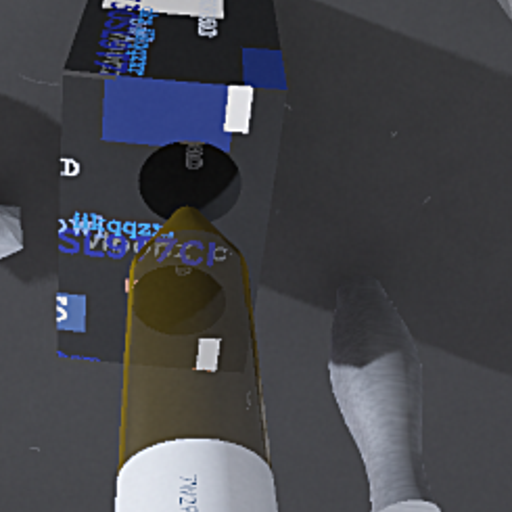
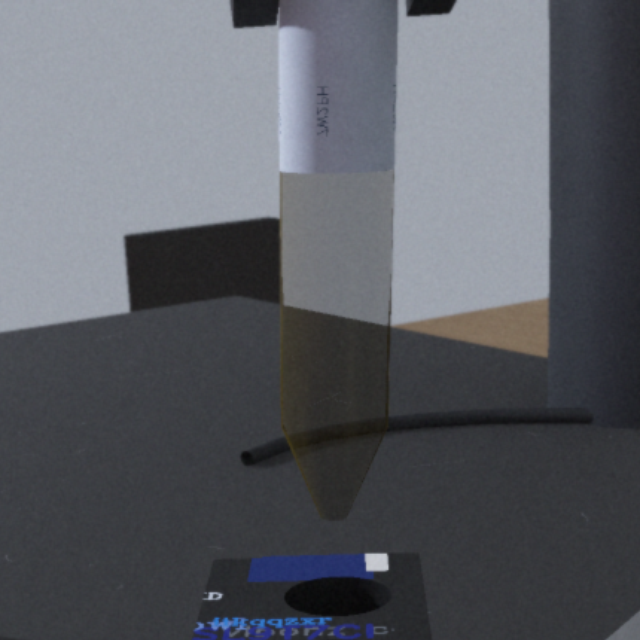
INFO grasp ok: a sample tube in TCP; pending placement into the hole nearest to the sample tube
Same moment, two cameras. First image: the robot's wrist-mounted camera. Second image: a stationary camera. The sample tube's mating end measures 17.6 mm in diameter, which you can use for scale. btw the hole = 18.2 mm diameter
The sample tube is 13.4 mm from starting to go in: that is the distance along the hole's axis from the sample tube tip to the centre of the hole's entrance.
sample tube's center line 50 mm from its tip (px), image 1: (194, 447)
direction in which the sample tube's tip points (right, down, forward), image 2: [0.02, 0.95, 0.32]
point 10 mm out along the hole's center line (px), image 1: (188, 216)
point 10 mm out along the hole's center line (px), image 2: (335, 540)
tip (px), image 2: (333, 516)

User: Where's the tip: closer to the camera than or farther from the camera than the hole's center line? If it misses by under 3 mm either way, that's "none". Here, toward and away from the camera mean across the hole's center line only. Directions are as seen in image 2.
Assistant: none

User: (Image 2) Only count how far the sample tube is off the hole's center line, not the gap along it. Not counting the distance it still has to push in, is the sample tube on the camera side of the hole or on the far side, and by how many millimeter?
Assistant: On the far side, 2.2 mm.
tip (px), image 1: (187, 217)
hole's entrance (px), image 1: (189, 184)
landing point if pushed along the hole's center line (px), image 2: (336, 591)

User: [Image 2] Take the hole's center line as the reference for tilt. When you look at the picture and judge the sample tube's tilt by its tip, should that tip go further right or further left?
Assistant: The tip should go further right.

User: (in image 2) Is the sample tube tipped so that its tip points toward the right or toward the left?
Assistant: Its tip points toward the left.
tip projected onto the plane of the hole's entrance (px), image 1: (189, 173)
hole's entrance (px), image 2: (337, 595)
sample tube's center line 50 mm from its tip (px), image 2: (336, 211)

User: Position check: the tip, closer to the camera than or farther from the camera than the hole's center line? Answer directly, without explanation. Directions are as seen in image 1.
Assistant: closer
